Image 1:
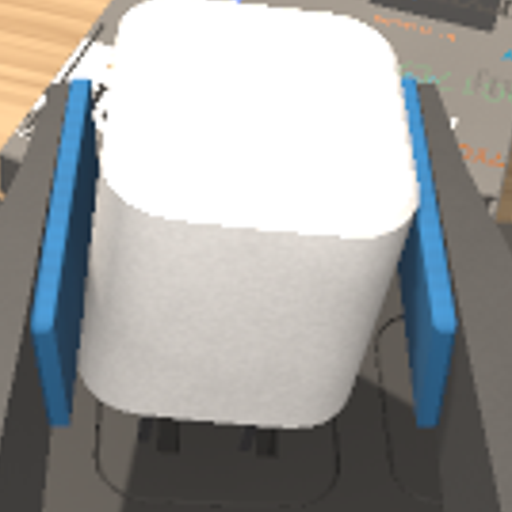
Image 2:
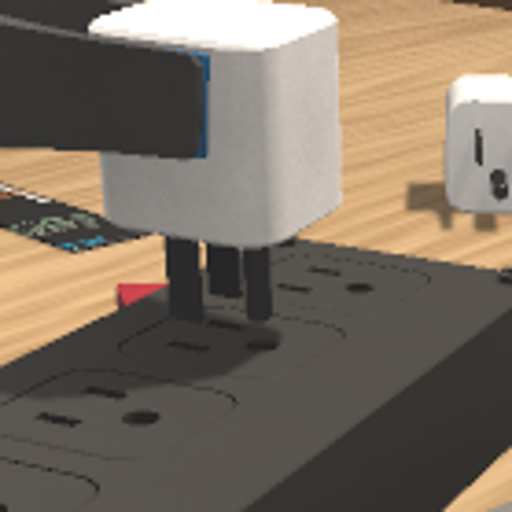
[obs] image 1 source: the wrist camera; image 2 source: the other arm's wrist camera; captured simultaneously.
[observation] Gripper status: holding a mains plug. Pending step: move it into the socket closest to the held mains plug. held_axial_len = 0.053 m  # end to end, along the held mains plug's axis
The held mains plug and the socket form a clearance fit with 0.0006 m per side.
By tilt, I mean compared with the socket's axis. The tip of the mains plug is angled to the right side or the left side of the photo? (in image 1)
It is angled to the left side.
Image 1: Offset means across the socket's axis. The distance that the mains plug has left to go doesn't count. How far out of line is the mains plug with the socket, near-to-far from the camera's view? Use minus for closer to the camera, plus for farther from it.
-2.6 mm
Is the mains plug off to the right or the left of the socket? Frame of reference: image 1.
It's off to the left.
